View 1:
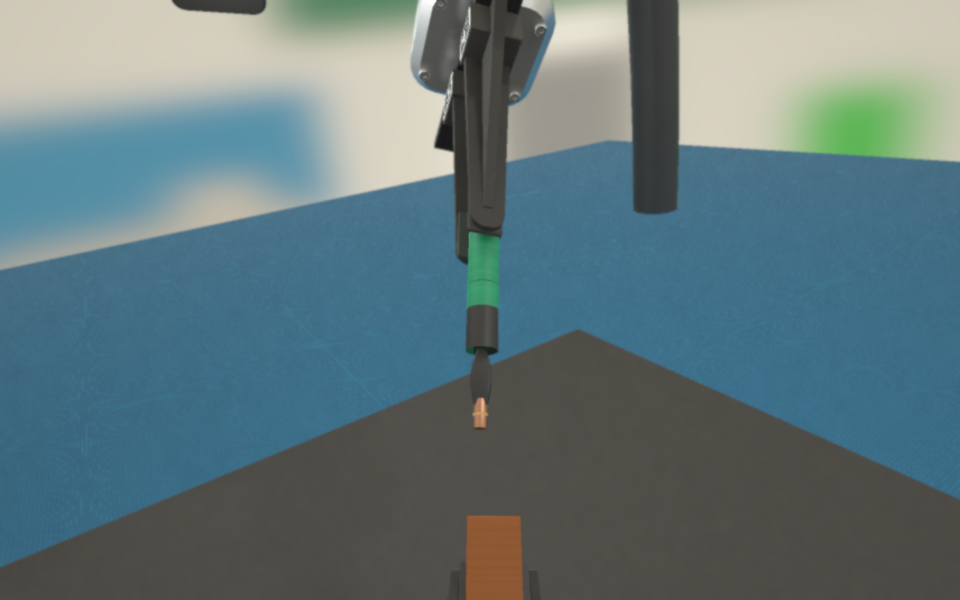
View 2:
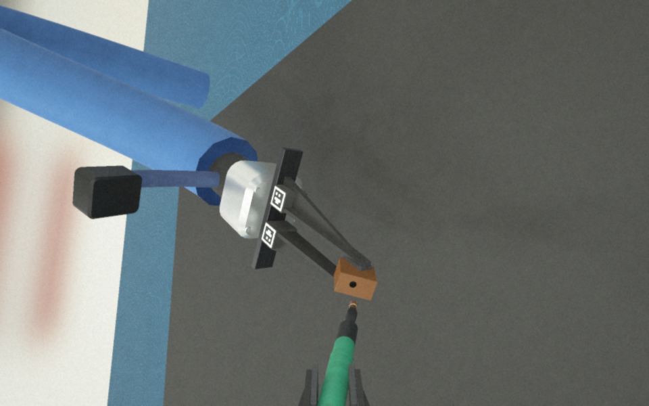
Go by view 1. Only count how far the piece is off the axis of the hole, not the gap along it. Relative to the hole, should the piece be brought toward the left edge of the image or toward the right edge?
It should be brought toward the right edge.

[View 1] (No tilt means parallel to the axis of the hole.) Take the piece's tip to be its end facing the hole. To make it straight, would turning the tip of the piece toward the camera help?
Yes

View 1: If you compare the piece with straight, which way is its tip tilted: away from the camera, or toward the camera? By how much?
Away from the camera, 10 degrees

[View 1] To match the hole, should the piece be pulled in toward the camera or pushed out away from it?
Pushed out

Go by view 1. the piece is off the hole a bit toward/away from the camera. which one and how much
toward, 2 mm
